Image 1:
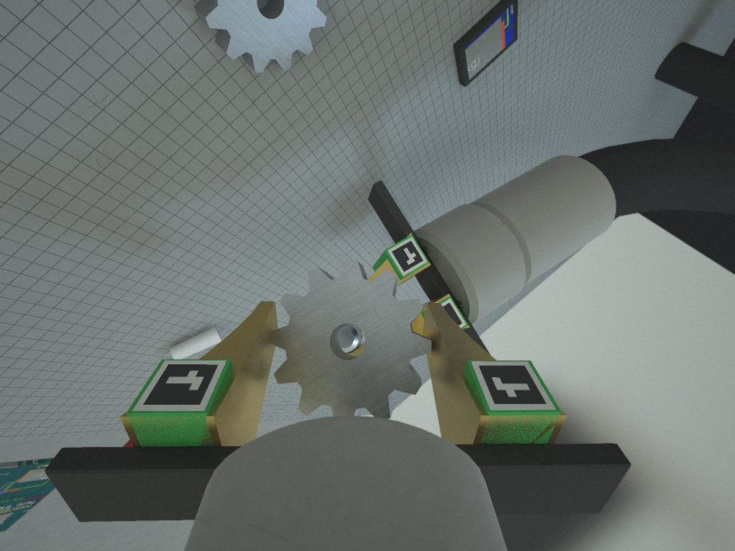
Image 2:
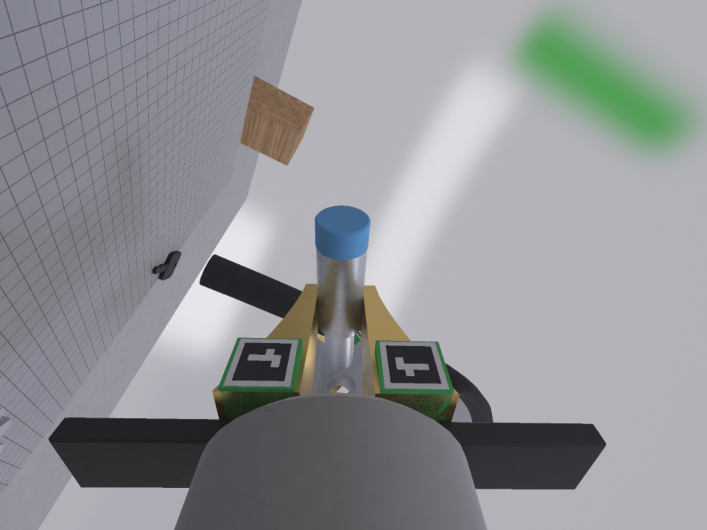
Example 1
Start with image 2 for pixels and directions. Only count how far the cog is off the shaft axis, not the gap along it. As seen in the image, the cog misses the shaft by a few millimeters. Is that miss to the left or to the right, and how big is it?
To the right, 2.1 mm
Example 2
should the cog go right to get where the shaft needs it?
no
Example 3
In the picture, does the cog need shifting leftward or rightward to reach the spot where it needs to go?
It needs shifting leftward.
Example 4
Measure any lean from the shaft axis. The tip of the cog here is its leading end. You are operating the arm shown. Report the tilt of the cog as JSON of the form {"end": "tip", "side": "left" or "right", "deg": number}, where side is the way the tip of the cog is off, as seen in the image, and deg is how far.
{"end": "tip", "side": "right", "deg": 5}
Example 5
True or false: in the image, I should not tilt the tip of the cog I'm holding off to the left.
False
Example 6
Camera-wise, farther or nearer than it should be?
Nearer
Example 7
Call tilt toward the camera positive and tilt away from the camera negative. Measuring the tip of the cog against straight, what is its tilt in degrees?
+10°
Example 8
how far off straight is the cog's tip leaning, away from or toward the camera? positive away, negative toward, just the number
-10°
